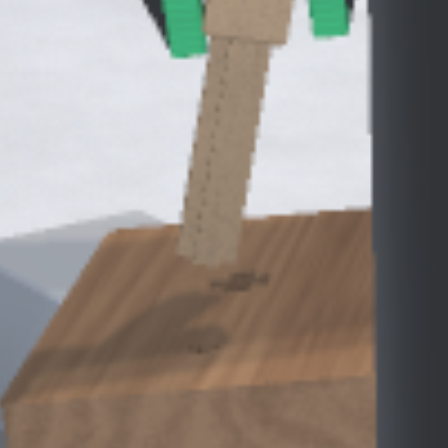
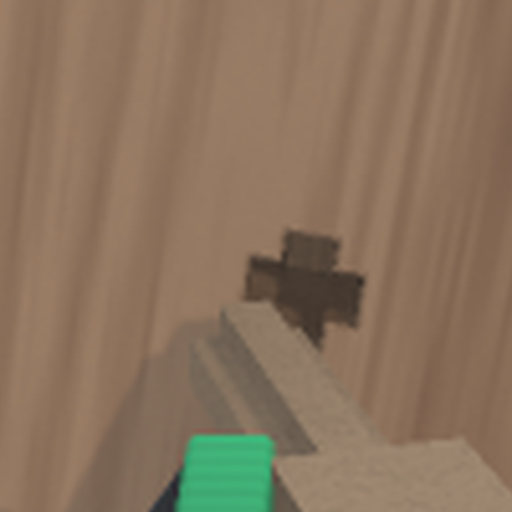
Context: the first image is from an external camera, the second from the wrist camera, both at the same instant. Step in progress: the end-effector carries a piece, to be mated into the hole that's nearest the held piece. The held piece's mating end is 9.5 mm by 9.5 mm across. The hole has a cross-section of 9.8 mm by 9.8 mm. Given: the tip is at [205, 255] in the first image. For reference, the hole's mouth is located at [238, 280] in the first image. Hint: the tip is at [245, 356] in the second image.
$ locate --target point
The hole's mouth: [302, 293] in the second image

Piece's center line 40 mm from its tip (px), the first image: [245, 16]
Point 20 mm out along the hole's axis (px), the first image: [221, 161]
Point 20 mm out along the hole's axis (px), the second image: [287, 363]
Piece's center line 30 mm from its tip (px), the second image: [336, 492]
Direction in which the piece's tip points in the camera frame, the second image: [-0.29, -0.41, 0.86]
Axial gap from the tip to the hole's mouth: 0.006 m
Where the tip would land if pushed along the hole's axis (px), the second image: [251, 335]
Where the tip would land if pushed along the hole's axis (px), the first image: [211, 291]
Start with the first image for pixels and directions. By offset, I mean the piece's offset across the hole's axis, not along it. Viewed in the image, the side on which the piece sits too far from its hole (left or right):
Left
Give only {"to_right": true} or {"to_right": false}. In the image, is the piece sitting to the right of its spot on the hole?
{"to_right": false}
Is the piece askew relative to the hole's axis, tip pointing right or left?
Left
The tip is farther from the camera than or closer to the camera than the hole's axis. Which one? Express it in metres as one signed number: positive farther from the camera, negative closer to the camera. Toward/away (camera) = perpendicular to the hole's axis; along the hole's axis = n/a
-0.004
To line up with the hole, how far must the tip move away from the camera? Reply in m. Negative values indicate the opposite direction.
+0.004
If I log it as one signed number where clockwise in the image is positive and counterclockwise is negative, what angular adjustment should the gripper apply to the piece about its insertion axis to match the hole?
11°
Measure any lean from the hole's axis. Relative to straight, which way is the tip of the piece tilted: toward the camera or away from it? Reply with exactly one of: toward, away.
away
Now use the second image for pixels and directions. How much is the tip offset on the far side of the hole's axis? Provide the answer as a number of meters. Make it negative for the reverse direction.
+0.005
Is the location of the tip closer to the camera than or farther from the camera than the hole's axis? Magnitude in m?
Farther, 0.005 m
